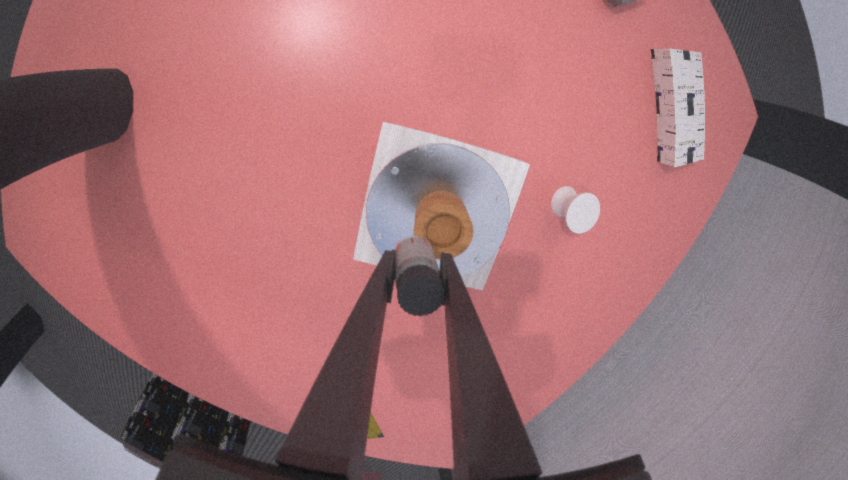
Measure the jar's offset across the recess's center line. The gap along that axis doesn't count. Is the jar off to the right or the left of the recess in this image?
The left
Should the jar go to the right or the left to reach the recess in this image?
The right
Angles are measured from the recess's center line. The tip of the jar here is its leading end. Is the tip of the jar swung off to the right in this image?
No.
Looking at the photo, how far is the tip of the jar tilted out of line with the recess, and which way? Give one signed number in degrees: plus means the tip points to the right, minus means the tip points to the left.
-7°
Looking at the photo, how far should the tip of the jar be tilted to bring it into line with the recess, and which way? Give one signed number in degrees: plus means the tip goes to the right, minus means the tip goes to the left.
7°
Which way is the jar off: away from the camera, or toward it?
away
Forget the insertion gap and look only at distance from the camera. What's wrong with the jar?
Too far from the camera.
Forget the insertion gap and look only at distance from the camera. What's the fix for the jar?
Move it toward the camera.
